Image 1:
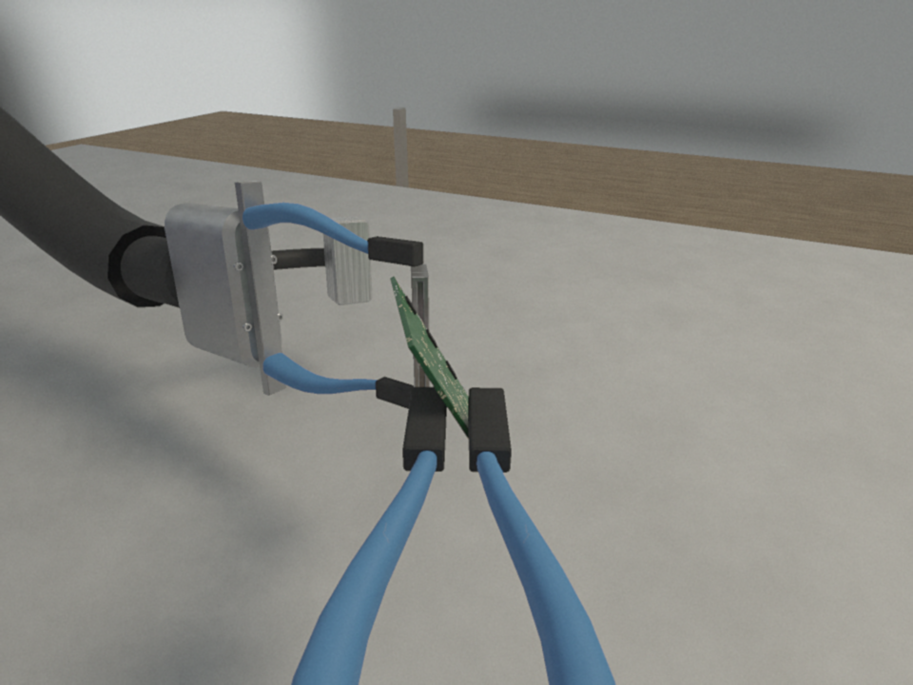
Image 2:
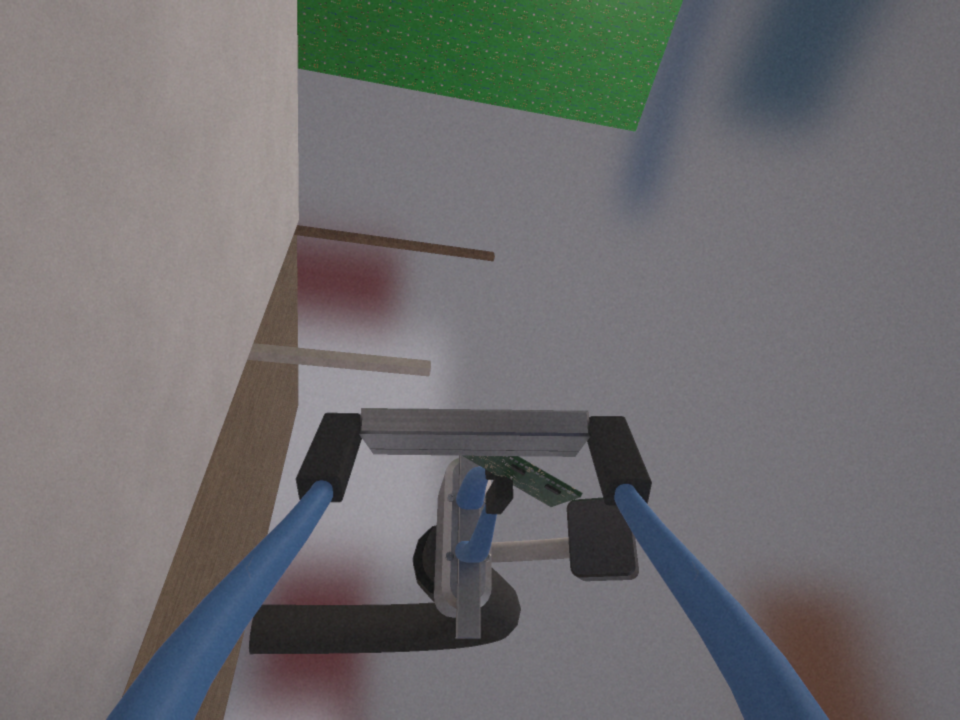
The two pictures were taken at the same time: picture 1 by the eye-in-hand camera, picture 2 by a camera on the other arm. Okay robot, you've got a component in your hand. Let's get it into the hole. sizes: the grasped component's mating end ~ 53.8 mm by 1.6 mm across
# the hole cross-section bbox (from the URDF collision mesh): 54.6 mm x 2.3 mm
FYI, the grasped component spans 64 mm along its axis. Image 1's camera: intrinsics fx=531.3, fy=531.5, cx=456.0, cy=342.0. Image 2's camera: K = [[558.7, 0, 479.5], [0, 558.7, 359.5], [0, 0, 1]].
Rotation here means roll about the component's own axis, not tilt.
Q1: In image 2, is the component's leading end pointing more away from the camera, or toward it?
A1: toward
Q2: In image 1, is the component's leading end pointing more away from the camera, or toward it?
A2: away
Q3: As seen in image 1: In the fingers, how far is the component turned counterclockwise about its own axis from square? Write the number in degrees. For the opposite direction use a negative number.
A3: 29
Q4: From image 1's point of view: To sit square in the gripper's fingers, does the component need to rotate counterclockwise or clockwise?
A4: clockwise
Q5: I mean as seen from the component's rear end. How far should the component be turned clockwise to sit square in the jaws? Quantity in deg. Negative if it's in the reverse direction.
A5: 29
